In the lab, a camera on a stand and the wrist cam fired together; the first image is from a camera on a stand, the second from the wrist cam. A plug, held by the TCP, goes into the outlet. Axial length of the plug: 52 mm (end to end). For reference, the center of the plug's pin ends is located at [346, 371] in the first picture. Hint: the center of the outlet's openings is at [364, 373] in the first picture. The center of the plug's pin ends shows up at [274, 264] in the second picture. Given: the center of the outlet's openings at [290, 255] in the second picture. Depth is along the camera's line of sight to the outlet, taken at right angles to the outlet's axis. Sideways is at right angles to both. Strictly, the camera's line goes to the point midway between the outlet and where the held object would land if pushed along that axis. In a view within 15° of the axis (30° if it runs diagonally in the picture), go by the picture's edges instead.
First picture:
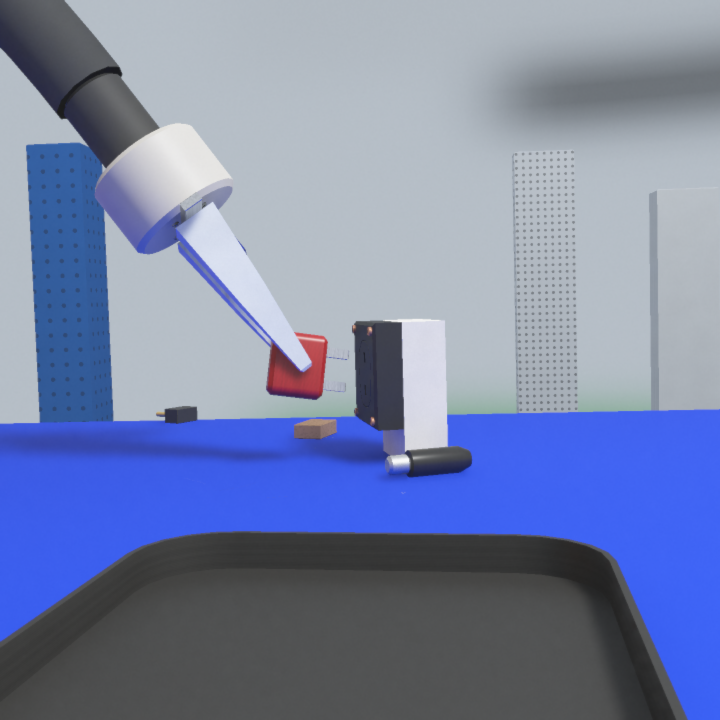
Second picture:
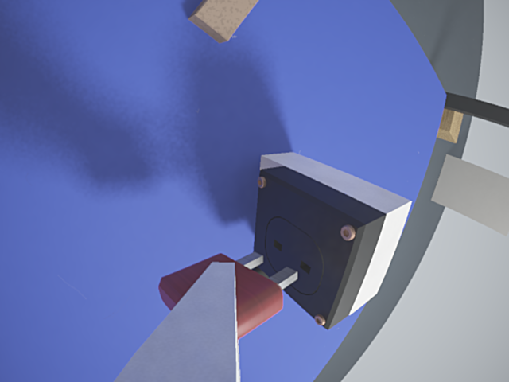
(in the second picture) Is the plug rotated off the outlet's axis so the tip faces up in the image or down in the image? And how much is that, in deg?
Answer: 7° up

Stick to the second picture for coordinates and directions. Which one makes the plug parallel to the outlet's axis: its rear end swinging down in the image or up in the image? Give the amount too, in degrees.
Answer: 7° up

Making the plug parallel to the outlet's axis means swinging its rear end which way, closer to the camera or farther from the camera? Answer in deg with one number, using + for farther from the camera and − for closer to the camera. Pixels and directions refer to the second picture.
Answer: 7

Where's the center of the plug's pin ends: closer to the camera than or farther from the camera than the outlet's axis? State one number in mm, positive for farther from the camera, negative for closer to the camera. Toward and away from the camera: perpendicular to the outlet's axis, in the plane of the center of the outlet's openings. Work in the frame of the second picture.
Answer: -2.1

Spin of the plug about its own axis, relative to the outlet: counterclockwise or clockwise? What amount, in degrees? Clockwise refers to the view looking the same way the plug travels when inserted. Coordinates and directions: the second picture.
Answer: 10° counterclockwise

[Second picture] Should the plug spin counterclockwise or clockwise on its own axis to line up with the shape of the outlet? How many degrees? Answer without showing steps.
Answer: 10° clockwise
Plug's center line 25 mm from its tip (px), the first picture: [310, 366]
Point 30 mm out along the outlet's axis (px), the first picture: [320, 375]
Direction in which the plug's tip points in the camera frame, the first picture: [0.97, 0.12, 0.20]
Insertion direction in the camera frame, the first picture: [0.98, -0.04, 0.20]
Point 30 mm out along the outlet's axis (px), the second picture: [241, 275]
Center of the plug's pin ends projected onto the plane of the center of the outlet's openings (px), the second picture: [293, 256]
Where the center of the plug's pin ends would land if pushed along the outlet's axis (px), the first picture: [364, 370]

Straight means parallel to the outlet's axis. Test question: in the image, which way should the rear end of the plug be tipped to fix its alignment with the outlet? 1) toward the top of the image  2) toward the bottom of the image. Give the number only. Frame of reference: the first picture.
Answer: 2

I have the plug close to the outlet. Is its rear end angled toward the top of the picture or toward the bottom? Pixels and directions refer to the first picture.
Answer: Top
